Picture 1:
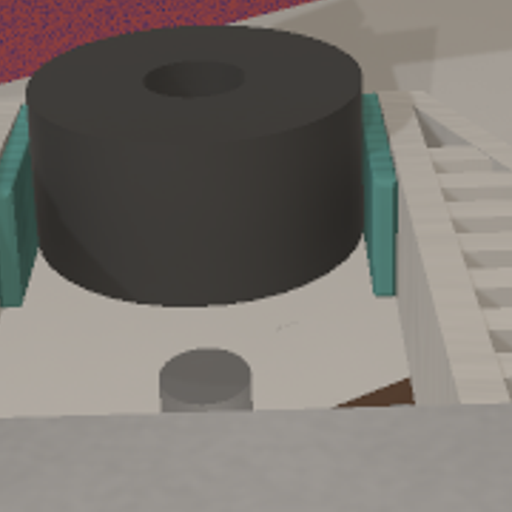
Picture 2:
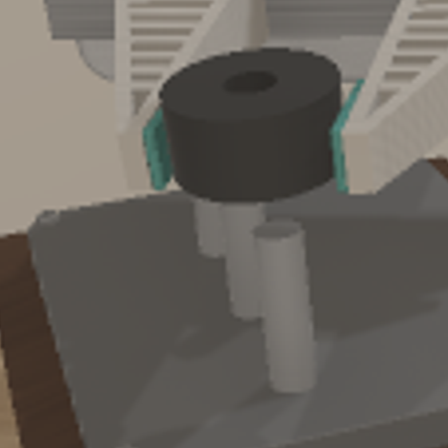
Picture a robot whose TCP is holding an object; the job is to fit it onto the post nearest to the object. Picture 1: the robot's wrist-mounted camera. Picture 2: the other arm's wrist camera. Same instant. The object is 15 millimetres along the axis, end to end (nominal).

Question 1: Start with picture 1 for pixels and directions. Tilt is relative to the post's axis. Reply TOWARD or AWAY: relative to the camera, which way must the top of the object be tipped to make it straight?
TOWARD
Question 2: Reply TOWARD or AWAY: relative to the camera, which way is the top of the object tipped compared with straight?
AWAY
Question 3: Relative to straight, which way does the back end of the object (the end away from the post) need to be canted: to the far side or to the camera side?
Camera side
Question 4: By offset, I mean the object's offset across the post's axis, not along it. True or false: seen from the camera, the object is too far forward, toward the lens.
False
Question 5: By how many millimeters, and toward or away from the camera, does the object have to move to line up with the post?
4 mm toward the camera.
